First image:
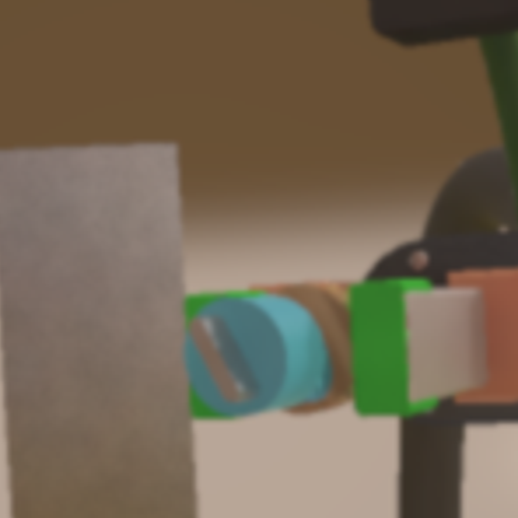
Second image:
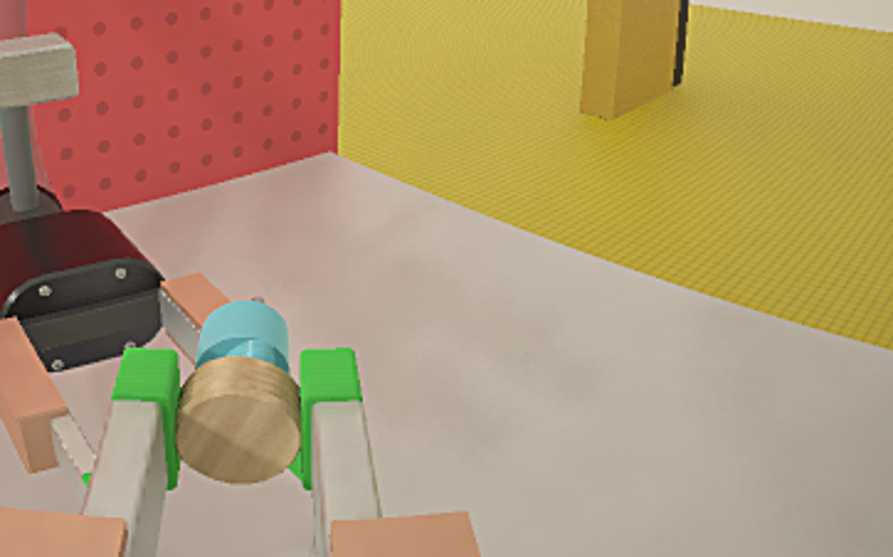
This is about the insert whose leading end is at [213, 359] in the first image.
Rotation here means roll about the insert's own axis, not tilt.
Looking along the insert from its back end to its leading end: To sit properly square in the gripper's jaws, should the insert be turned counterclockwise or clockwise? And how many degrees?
28 degrees counterclockwise
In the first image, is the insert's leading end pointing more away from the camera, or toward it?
Toward
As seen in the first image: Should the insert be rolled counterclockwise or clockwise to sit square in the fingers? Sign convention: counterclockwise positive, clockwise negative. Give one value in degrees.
-28
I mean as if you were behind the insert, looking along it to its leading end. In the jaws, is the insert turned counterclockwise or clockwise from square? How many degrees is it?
28 degrees clockwise
